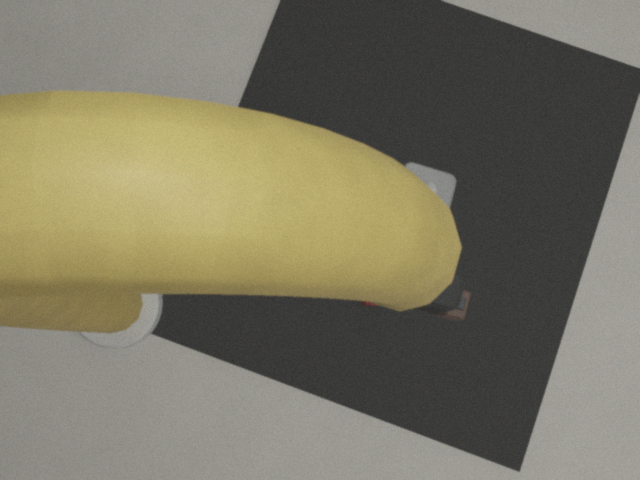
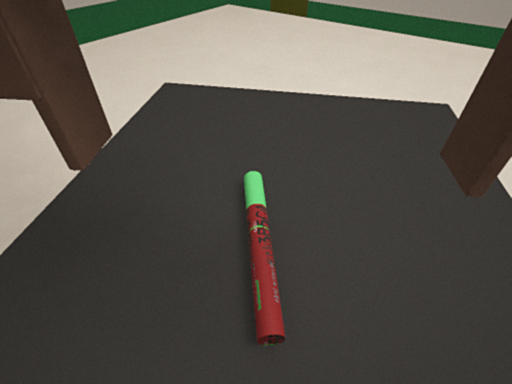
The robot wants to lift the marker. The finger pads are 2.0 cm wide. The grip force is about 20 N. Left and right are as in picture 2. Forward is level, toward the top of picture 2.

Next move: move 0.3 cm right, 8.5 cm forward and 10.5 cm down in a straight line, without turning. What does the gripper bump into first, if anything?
Nothing
